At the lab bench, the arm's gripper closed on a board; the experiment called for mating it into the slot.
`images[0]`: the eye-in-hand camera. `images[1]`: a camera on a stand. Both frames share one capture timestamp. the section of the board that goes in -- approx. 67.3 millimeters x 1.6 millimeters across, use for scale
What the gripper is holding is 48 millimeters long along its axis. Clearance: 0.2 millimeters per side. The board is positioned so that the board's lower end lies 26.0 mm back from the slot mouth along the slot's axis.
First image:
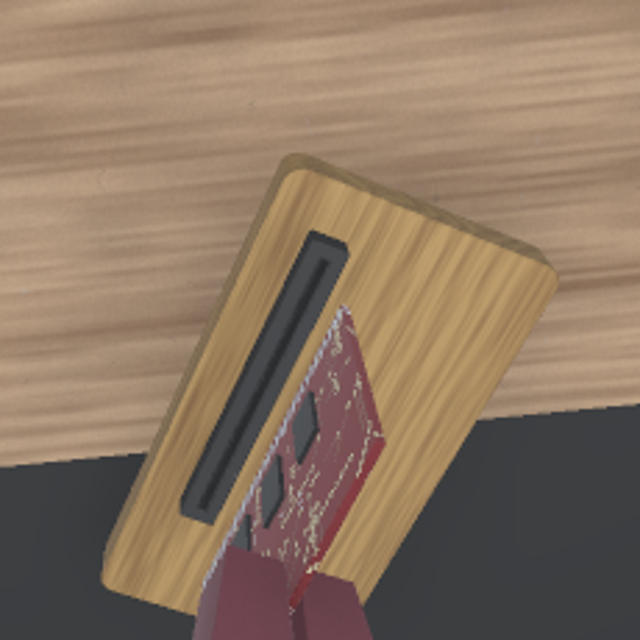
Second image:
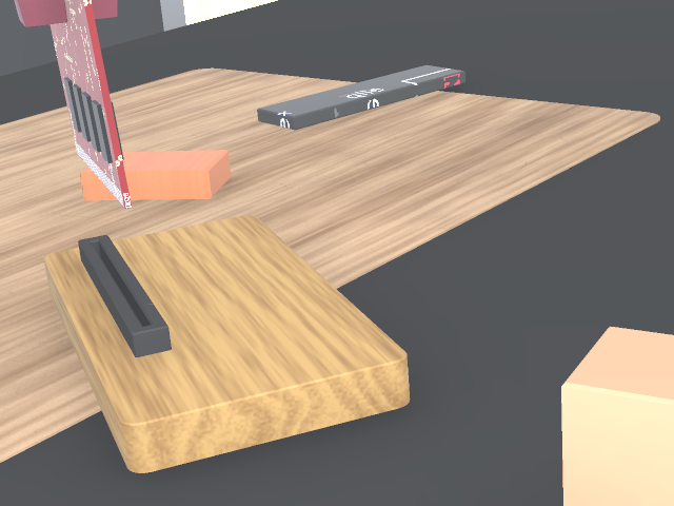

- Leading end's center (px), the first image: (270, 454)
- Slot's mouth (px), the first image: (259, 393)
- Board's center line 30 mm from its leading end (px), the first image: (276, 549)
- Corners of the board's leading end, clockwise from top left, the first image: (338, 309), (346, 313), (211, 581), (203, 579)
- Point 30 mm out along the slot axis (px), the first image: (266, 475)
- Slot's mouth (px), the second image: (118, 278)
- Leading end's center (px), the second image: (102, 178)
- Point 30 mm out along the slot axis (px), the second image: (101, 165)
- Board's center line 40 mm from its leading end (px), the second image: (69, 18)
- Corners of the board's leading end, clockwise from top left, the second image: (78, 155), (83, 154), (130, 206), (123, 208)
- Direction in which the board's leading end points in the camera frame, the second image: [0.13, 0.94, 0.32]
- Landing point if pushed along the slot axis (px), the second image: (117, 275)
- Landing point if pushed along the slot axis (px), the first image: (264, 385)
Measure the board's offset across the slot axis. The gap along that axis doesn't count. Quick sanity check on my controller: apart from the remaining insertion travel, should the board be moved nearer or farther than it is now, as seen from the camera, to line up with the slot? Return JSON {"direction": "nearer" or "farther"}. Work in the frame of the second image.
{"direction": "nearer"}
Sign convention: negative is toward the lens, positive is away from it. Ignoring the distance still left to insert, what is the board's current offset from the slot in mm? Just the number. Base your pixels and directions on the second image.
2.4
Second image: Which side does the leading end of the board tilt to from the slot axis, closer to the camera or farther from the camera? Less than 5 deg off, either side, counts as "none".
none
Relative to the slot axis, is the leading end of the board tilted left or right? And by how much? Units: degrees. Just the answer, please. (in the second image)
Right, 3 deg
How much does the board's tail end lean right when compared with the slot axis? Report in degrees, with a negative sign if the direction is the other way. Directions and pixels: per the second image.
-3
